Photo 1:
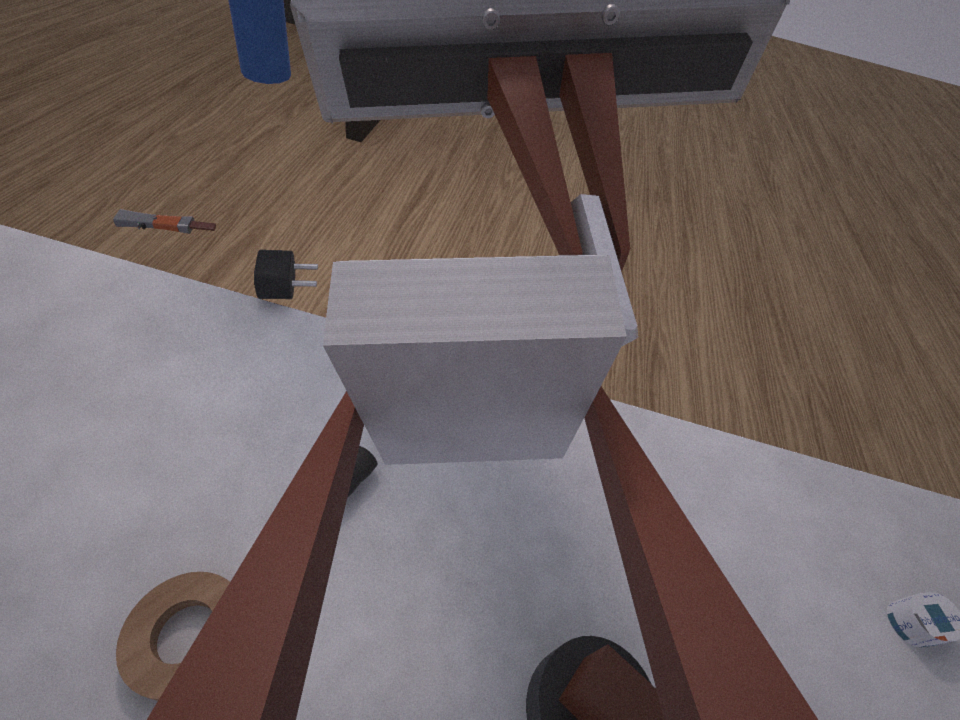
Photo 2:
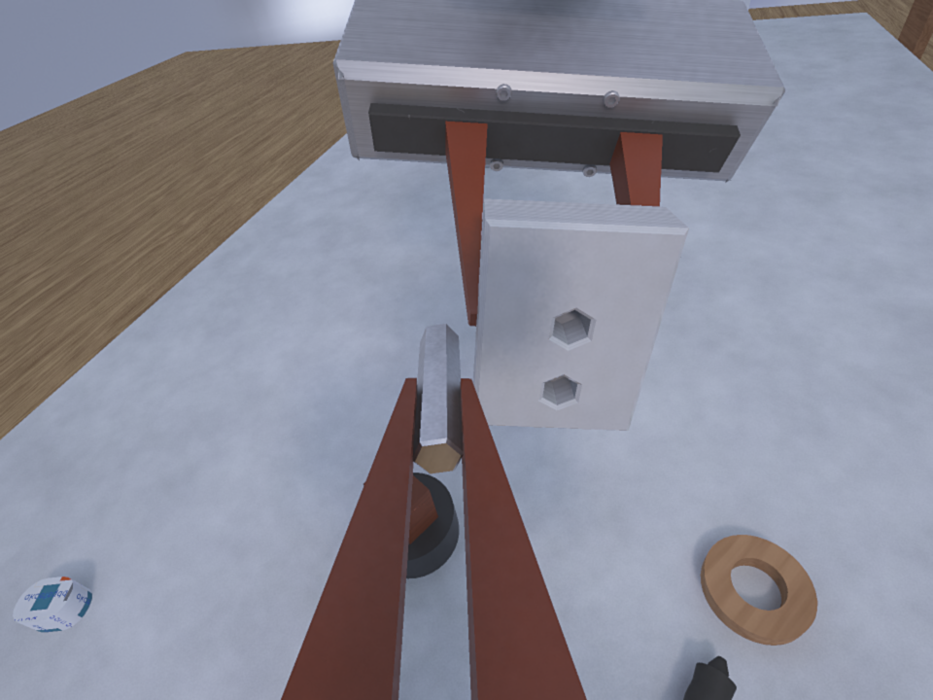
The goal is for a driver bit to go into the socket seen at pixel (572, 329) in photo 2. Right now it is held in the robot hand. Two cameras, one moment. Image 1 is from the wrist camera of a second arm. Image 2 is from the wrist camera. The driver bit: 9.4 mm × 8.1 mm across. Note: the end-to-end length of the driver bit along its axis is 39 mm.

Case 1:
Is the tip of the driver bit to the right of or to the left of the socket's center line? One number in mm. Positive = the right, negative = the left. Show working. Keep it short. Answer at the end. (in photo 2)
Leading end at (439, 338), socket at (572, 329)
Gap along the axis ≈ 0.6 mm
Pushed straight in, it lands at (439, 336)
Its miss has a component of 132.7 px to the left
Scale that way ≈ 4.22 px/mm
Offset = 132.7 / 4.22 = 31.4 mm
=> -31.4
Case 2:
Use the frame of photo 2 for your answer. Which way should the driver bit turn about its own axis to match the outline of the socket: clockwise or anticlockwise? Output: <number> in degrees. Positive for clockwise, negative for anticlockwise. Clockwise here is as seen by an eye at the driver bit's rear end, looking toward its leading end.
-19
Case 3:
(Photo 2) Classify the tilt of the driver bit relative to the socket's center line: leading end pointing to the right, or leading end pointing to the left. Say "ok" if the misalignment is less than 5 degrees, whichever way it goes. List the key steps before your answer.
Leading end at (439, 338)
30 mm back along its center line: (438, 424)
If it were straight, that would be at (429, 422)
The difference has a component of 7.8 px to the right
At about 5.28 px/mm, that's 7.8 / 5.28 = 1.5 mm
Its rear end leans asin(1.5 / 30) = 3° that way, so its leading end points to the left
=> ok
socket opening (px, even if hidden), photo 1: (469, 336)
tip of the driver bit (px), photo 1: (618, 338)
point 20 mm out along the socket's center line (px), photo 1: (466, 258)
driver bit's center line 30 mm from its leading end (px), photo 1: (589, 232)
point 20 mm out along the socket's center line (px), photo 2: (588, 380)
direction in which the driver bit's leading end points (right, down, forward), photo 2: [-0.04, -0.56, 0.83]
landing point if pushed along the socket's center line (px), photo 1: (619, 340)
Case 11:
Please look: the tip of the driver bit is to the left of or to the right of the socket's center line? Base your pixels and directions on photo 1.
right
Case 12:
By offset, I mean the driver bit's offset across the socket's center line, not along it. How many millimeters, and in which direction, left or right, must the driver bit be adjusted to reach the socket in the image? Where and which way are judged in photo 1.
30.1 mm, left
